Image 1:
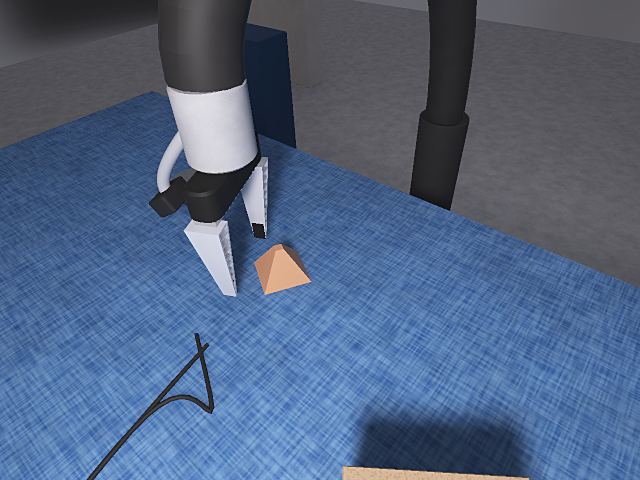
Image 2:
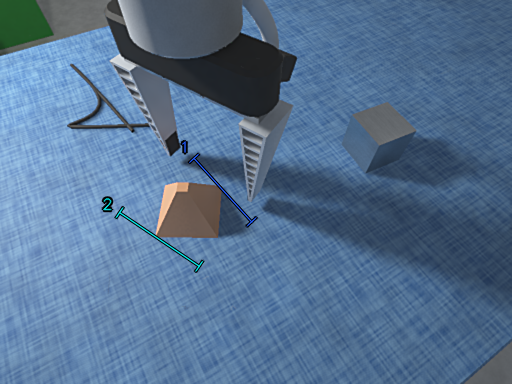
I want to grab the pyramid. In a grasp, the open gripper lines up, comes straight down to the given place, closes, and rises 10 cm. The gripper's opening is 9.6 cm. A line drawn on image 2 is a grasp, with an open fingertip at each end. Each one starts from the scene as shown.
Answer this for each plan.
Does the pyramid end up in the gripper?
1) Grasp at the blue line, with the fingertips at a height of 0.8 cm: No
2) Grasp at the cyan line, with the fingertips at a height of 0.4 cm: No
